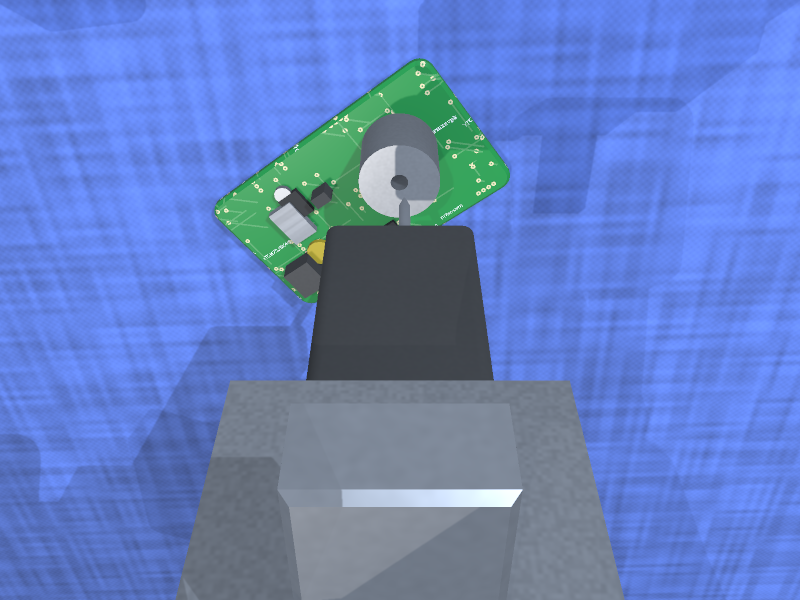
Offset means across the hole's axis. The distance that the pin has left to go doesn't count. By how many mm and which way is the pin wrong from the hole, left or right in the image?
1.0 mm right
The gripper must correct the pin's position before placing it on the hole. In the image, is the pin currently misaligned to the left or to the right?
To the right
